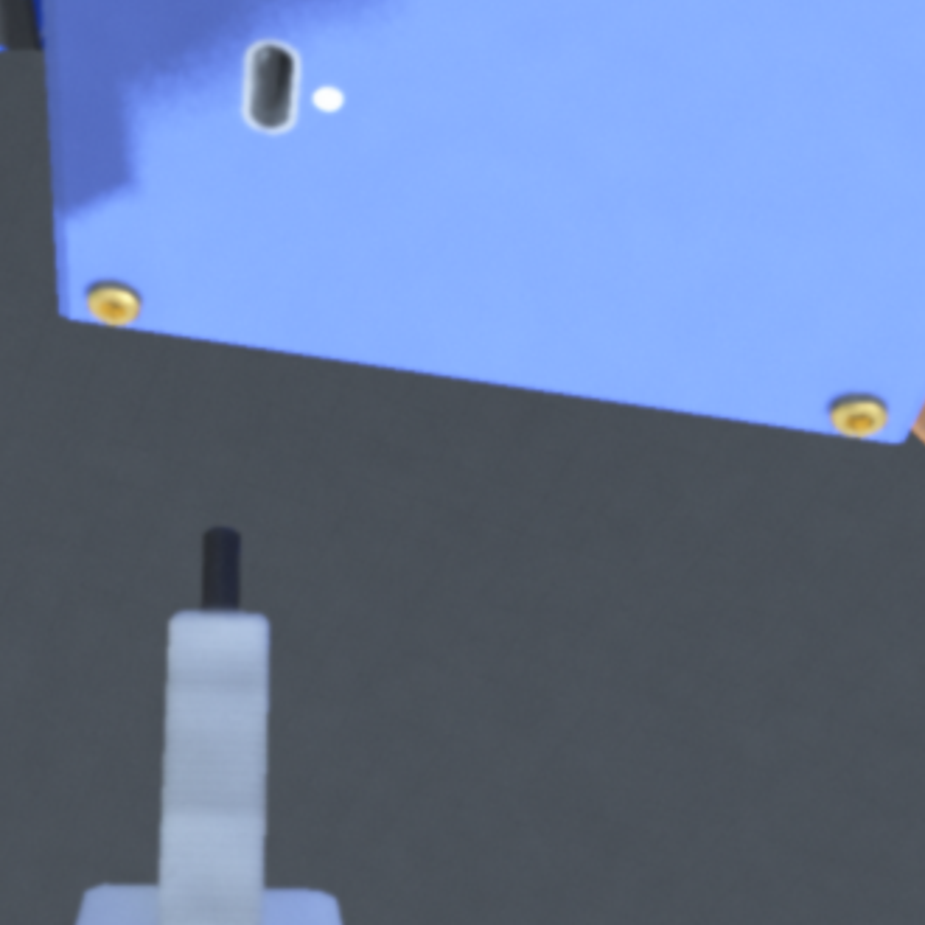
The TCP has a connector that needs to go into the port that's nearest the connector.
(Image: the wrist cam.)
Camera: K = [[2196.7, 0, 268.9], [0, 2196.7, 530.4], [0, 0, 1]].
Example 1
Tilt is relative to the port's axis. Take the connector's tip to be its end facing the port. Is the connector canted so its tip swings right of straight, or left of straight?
Left
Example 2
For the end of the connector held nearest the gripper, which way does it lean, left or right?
right
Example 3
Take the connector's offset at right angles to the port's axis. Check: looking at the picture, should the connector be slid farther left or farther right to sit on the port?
Farther left
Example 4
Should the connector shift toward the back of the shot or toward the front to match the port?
Toward the front
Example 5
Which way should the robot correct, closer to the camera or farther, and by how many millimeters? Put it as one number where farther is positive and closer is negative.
-3.2 mm
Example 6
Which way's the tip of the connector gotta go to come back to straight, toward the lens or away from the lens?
Away
